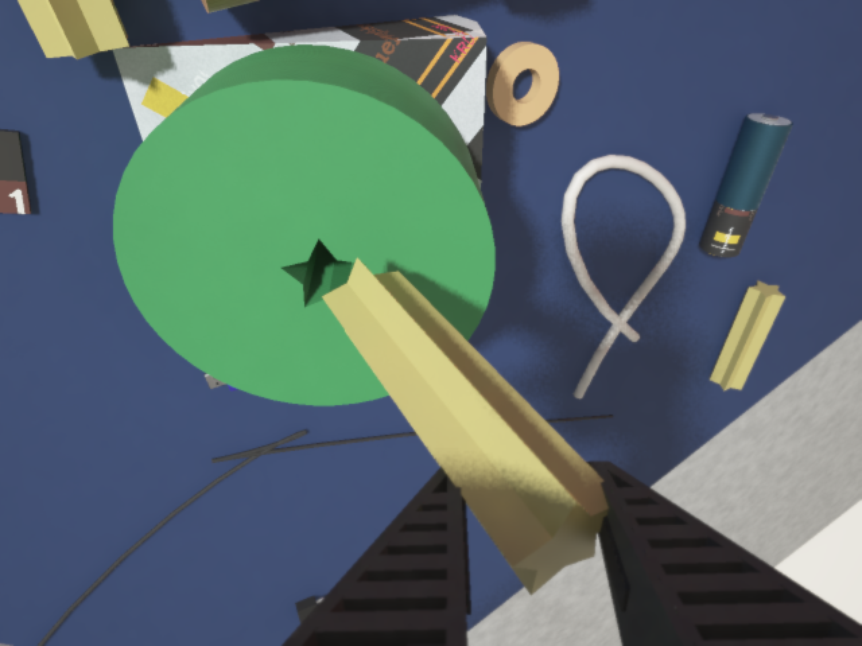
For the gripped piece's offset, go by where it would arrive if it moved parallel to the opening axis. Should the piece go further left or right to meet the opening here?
left
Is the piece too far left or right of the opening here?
right
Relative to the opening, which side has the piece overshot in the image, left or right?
Right
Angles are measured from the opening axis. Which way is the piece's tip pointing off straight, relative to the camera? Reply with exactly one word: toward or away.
away
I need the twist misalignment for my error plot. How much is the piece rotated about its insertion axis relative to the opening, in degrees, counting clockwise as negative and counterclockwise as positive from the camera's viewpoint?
2°
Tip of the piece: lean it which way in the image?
Right
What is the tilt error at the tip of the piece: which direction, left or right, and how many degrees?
Left, 25°
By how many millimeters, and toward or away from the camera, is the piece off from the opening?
7 mm toward the camera.
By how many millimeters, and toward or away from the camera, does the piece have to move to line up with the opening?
7 mm away from the camera.
